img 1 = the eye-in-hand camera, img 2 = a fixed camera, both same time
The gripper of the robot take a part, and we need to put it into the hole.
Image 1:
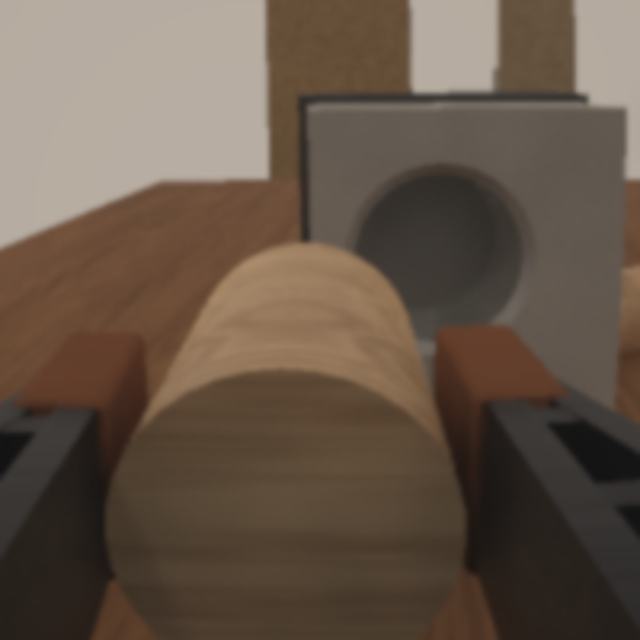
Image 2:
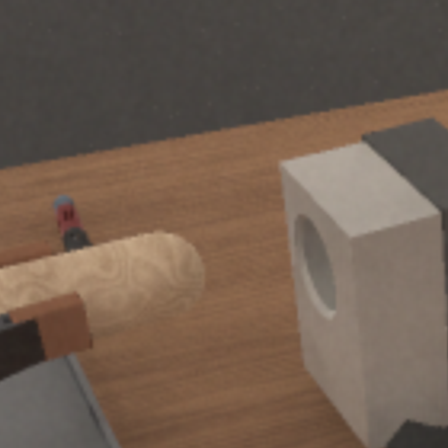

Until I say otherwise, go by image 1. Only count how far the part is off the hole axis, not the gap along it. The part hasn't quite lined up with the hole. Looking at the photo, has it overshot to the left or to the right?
It has overshot to the left.
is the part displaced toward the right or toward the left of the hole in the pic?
toward the left
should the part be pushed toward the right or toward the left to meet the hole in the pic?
toward the right
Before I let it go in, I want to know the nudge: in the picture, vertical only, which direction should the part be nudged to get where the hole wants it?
Up
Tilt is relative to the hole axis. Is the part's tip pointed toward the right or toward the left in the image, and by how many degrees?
Toward the right, 2°
